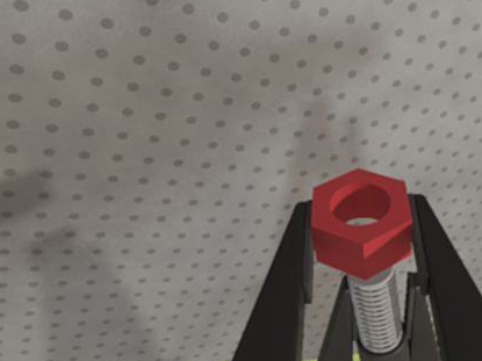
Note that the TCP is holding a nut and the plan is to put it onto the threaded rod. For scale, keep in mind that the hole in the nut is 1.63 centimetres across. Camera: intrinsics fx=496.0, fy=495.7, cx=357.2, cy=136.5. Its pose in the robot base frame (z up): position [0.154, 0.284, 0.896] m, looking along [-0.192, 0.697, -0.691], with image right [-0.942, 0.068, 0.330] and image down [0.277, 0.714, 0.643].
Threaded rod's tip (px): (369,266)
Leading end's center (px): (362,238)
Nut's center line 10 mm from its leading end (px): (361,212)
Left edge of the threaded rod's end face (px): (347,270)
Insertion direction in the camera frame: [0.12, 0.81, 0.57]

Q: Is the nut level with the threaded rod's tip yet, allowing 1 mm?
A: No
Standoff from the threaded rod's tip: 21 mm
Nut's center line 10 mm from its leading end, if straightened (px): (358,212)
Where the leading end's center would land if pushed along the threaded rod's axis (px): (370,286)

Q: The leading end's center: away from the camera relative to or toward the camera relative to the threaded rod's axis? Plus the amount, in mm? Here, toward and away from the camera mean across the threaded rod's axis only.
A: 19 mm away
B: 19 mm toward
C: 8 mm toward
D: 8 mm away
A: C

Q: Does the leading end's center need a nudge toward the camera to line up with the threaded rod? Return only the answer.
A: No

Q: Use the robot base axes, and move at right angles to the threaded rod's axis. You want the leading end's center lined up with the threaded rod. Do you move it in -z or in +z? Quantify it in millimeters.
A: -z, 7 mm

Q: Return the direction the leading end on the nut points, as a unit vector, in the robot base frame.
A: [0.07, 0.99, 0.14]

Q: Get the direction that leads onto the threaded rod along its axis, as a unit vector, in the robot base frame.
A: [0.00, 0.99, 0.17]

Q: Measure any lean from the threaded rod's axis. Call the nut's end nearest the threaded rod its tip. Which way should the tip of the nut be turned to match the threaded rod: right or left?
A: Right

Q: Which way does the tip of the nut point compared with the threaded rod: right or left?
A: Left
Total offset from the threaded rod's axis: 8 mm
